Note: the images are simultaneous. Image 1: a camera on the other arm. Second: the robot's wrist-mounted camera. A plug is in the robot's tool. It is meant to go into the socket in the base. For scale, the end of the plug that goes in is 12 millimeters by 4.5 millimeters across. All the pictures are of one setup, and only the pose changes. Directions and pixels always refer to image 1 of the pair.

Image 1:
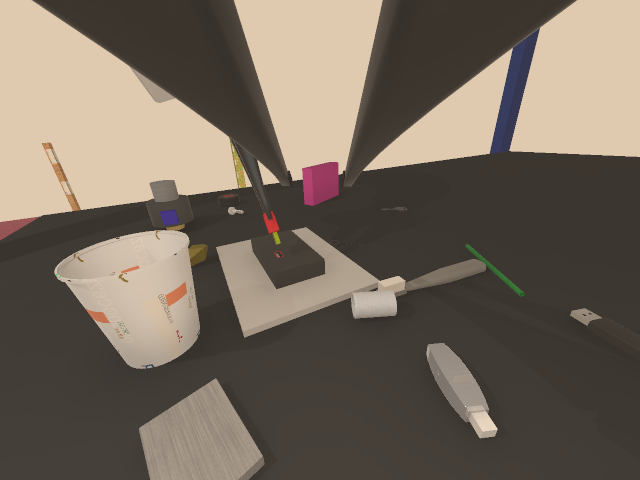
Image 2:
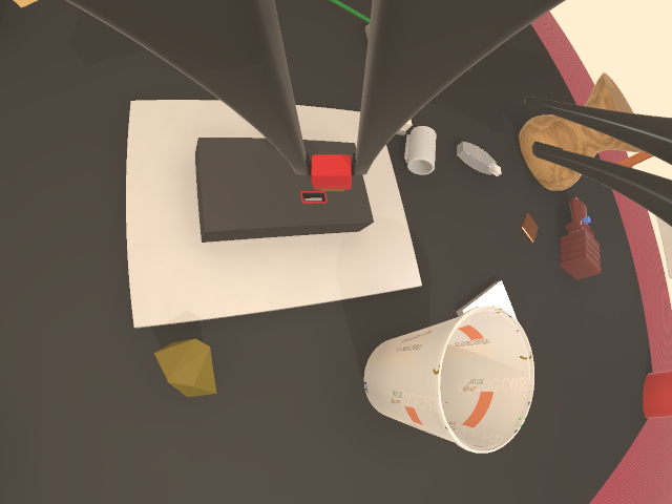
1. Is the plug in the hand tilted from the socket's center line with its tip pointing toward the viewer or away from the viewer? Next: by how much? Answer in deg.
toward, 25°
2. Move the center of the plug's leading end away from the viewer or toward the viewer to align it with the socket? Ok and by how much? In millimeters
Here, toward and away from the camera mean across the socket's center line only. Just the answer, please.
away, 4 mm
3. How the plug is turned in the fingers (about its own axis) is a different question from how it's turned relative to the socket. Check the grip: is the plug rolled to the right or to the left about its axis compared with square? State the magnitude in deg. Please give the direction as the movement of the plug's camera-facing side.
0°
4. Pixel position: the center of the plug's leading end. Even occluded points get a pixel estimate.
(278, 244)

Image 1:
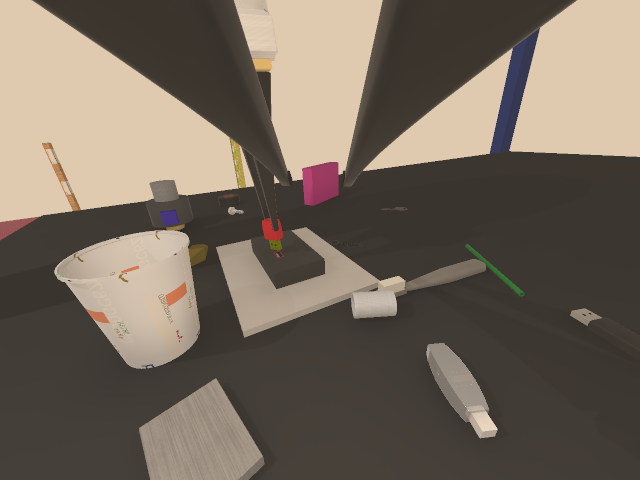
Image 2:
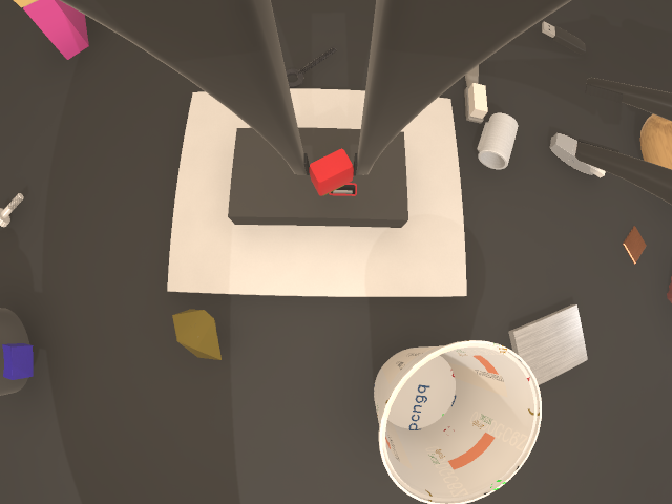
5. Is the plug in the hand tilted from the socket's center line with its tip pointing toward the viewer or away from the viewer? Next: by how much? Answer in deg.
toward, 2°
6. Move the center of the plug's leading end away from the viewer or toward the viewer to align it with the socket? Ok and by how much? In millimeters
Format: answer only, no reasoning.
toward, 5 mm
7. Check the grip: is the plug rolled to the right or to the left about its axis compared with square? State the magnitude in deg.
right, 28°
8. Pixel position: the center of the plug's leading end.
(276, 249)

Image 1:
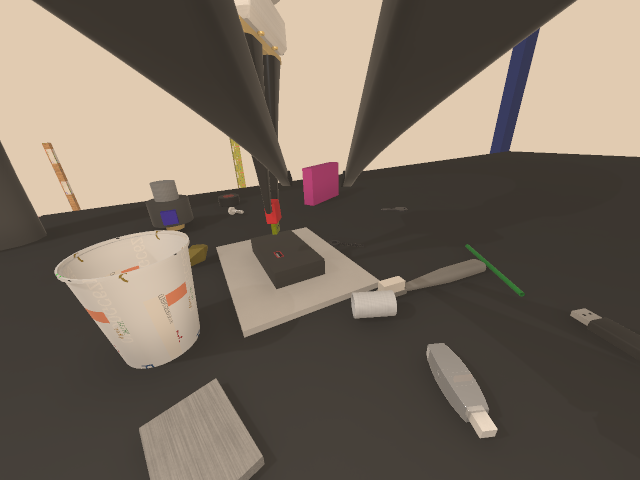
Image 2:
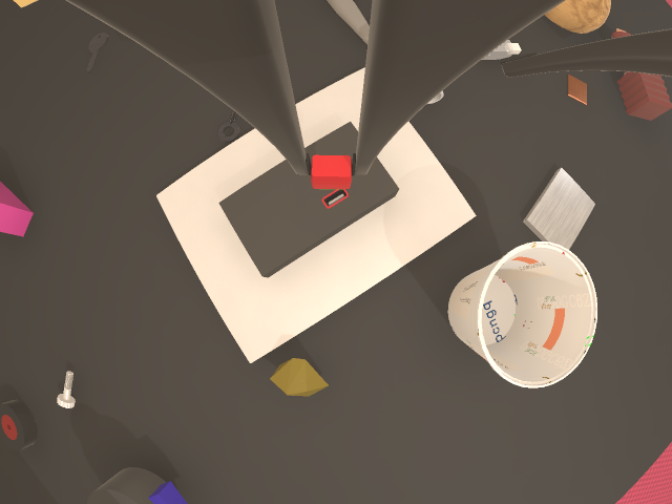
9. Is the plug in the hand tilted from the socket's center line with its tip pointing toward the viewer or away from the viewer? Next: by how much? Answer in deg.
away, 1°
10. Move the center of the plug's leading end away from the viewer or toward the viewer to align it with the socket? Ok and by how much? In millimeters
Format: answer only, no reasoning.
toward, 2 mm
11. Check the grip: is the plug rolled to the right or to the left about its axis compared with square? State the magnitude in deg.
0°
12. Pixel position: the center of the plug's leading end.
(276, 232)
